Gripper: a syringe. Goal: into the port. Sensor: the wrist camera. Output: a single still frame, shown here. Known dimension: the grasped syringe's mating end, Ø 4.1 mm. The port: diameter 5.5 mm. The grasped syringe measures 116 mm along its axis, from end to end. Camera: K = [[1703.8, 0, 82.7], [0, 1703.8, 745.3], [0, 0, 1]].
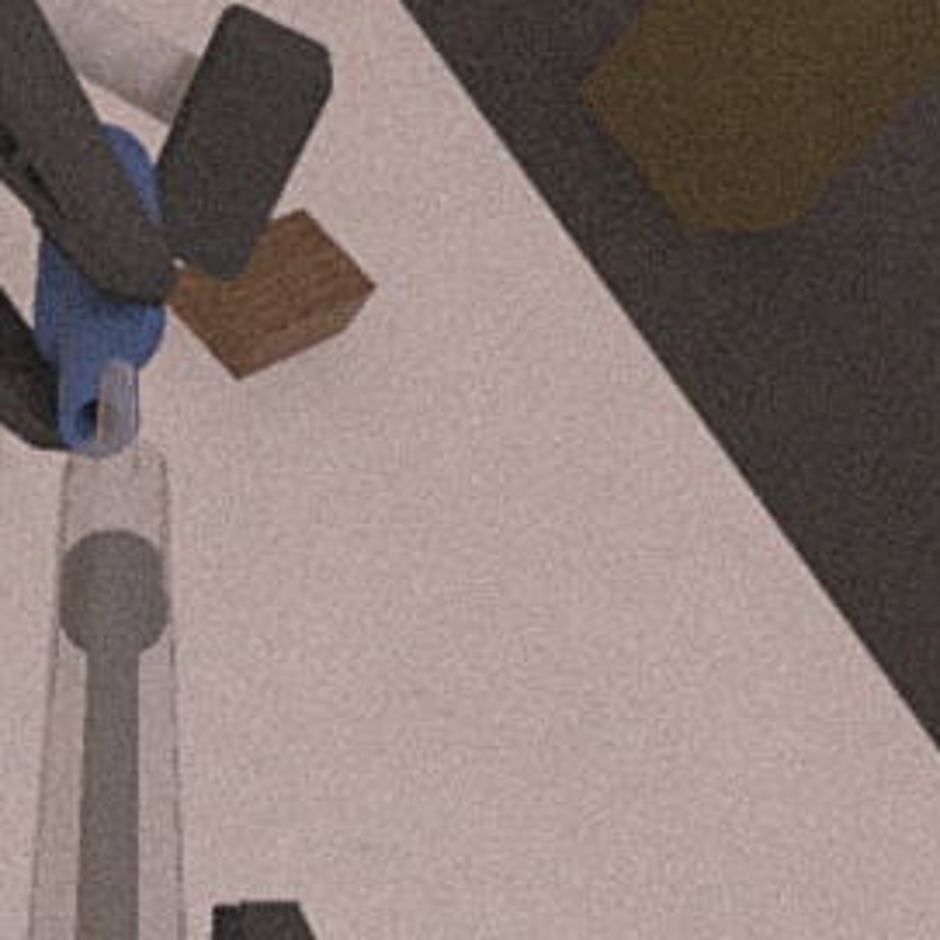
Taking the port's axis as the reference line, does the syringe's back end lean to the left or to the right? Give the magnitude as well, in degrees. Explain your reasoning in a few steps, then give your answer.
Leading end at (117, 373)
50 mm back along its center line: (113, 621)
If it were straight, that would be at (122, 621)
The difference has a component of 9.7 px to the left
At about 12.25 px/mm, that's 9.7 / 12.25 = 0.8 mm
Its back end leans asin(0.8 / 50) = 1° that way, so its leading end points to the right
Answer: left, 1°

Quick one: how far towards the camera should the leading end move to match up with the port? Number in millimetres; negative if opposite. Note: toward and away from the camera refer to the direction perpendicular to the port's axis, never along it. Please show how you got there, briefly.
Leading end at (117, 373), port at (99, 421)
Gap along the axis ≈ 11.9 mm
Pushed straight in, it lands at (116, 330)
Its miss has a component of 90.9 px nearer to the camera
Scale that way ≈ 8.3 px/mm
Offset = 90.9 / 8.3 = 11.0 mm
Answer: -11.0

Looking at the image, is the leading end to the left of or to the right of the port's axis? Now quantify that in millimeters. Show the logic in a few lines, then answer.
Leading end at (117, 373), port at (99, 421)
Gap along the axis ≈ 11.9 mm
Pushed straight in, it lands at (116, 330)
Its miss has a component of 18.6 px to the right
Scale that way ≈ 8.85 px/mm
Offset = 18.6 / 8.85 = 2.1 mm
Answer: right, 2.1 mm
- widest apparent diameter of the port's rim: 48 px
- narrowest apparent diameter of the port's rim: 44 px
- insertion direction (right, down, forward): [0.01, -0.58, 0.81]
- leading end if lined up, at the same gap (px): (99, 468)
